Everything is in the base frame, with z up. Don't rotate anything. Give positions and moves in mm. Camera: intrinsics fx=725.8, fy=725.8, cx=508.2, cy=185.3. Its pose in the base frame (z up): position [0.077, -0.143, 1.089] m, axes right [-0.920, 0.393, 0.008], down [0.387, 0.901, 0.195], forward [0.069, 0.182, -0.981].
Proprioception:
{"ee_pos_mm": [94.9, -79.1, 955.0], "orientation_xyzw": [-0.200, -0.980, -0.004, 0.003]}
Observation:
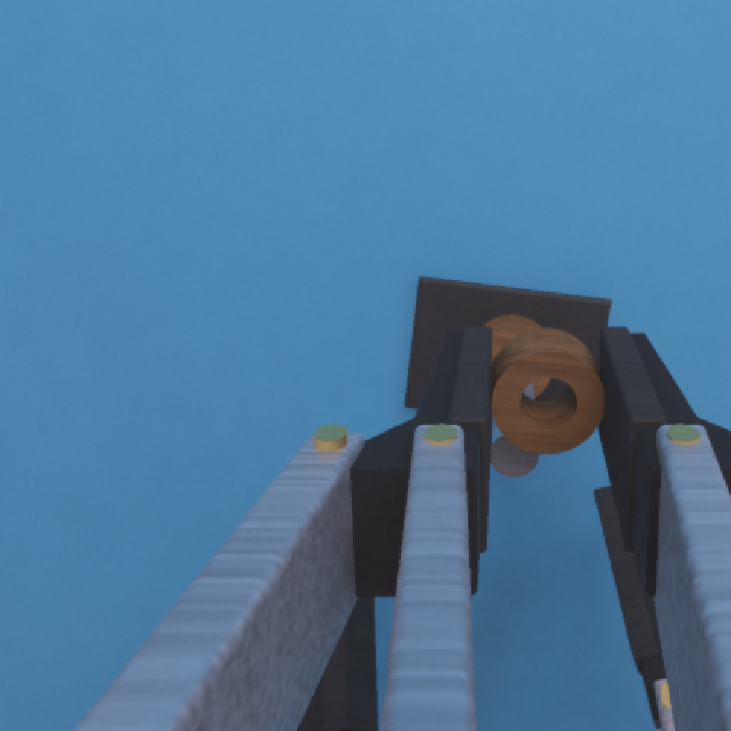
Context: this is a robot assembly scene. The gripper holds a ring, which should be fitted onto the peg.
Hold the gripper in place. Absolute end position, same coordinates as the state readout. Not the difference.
[94.9, -79.1, 955.0]

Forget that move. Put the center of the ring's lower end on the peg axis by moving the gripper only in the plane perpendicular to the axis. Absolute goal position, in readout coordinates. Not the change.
[107.3, -65.1, 955.0]
